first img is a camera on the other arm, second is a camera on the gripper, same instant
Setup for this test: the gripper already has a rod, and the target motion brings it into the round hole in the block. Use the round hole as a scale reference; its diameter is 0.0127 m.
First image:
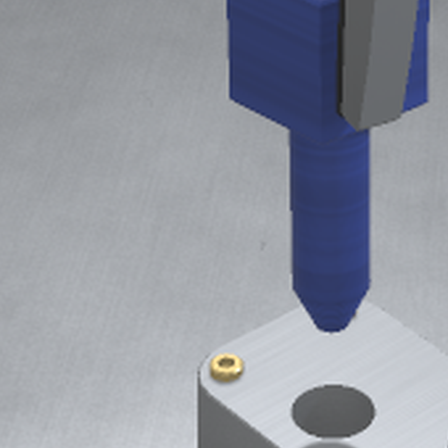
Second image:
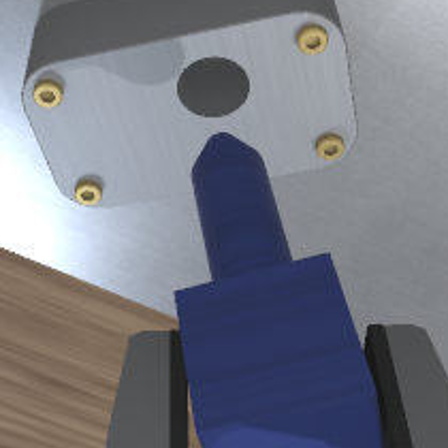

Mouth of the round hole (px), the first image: (333, 411)
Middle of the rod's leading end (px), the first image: (332, 324)
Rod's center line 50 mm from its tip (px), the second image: (285, 406)
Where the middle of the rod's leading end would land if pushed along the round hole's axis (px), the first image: (328, 410)
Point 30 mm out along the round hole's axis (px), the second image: (221, 203)
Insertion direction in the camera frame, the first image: [-0.10, 0.88, 0.47]

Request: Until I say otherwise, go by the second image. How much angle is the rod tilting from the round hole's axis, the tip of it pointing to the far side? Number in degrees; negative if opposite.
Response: -1
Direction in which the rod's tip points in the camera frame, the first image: [-0.05, 0.92, 0.39]
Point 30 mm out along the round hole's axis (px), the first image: (339, 249)
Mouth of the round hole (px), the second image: (213, 88)

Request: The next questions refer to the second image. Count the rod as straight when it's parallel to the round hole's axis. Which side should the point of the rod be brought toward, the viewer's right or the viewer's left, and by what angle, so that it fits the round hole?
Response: The viewer's right, 6°

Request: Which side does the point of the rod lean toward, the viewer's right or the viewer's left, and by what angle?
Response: The viewer's left, 6°
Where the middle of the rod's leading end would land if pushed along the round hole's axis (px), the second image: (216, 85)
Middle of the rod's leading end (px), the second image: (221, 144)
